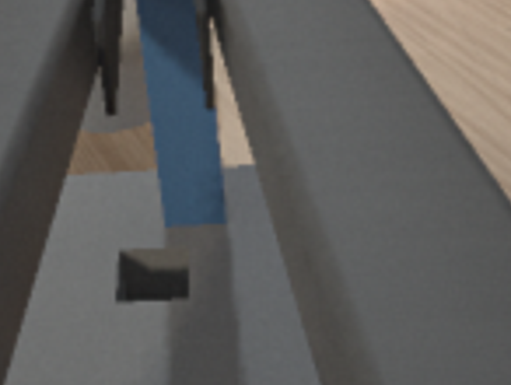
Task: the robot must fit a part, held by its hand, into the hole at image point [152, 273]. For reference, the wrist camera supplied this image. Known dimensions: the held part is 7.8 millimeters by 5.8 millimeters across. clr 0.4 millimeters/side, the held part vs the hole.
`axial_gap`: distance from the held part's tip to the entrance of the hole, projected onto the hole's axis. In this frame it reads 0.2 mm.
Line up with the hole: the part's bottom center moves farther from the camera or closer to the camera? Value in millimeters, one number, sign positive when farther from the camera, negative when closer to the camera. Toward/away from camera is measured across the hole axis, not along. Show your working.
Bottom at (195, 207), hole at (152, 273)
Gap along the axis ≈ 0.2 mm
Pushed straight in, it lands at (195, 208)
Its miss has a component of 58.1 px farther from the camera
Scale that way ≈ 7.43 px/mm
Offset = 58.1 / 7.43 = 7.8 mm
Final answer: -7.8

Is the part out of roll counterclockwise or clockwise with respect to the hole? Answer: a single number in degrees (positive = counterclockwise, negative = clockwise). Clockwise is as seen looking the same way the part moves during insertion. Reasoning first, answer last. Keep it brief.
Across its bottom, its midline runs from (165, 208) to (225, 205)
Matched to the hole, that would run from (165, 208) to (225, 205)
So it's rolled about 0°
Final answer: 0

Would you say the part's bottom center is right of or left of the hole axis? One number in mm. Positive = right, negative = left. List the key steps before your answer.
Bottom at (195, 207), hole at (152, 273)
Gap along the axis ≈ 0.2 mm
Pushed straight in, it lands at (195, 208)
Its miss has a component of 50.5 px right
Scale that way ≈ 8.02 px/mm
Offset = 50.5 / 8.02 = 6.3 mm
Final answer: 6.3

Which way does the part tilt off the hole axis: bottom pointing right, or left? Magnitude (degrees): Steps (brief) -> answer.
Bottom at (195, 207)
30 mm back along its center line: (172, 14)
If it were straight, that would be at (172, 14)
The difference has a component of 0.0 px left
At about 8.36 px/mm, that's 0.0 / 8.36 = 0.0 mm
Its top leans asin(0.0 / 30) = 0° that way
Final answer: 0°

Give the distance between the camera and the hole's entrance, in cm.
13.4 cm
